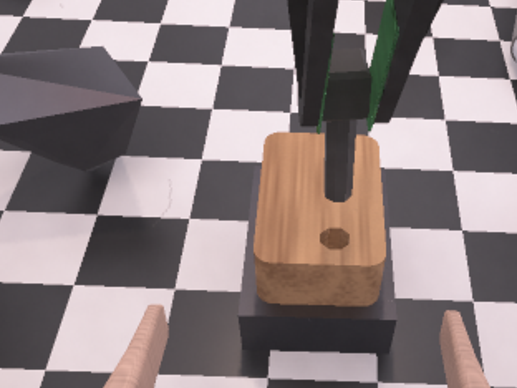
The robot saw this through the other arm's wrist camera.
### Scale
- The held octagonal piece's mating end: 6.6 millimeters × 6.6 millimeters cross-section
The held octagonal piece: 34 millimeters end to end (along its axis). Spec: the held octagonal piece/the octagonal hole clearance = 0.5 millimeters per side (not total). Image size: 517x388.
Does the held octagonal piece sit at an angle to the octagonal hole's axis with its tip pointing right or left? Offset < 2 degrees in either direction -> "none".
none
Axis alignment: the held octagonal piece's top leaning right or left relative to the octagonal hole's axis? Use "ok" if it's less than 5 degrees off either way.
ok
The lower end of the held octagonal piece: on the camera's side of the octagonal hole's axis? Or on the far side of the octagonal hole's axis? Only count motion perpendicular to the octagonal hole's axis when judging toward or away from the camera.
far side
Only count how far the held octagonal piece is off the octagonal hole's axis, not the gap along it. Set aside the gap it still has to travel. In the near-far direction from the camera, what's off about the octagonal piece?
It's too far from the camera.
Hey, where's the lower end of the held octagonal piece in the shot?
(337, 192)
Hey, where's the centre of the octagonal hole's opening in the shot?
(335, 238)
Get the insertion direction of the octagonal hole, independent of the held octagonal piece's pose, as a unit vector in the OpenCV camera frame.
[-0.04, 0.57, 0.82]
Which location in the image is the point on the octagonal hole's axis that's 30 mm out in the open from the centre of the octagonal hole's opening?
(342, 138)
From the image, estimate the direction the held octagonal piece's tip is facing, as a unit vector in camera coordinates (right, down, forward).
[-0.02, 0.57, 0.82]
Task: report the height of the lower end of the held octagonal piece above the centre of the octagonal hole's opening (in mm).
10.8
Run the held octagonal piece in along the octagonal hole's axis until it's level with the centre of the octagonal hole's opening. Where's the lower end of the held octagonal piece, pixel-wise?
(335, 225)
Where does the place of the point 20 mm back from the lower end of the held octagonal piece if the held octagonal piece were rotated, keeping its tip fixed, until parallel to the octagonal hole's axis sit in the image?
(343, 121)
